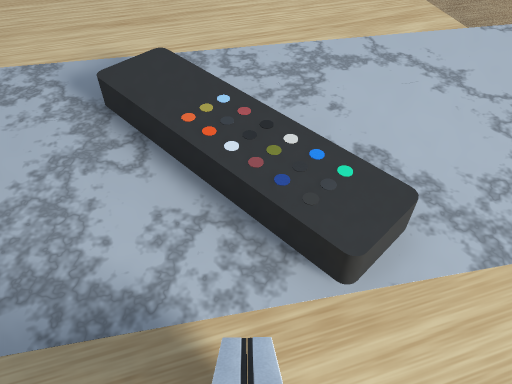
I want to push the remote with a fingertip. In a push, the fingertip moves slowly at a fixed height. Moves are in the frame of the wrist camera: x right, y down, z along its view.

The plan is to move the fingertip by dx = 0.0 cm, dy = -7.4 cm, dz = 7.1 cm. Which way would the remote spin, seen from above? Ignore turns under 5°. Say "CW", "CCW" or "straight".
CCW

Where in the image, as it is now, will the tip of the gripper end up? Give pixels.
(249, 153)

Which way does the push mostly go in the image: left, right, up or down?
up

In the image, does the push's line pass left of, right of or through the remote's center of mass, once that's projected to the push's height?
Right of it
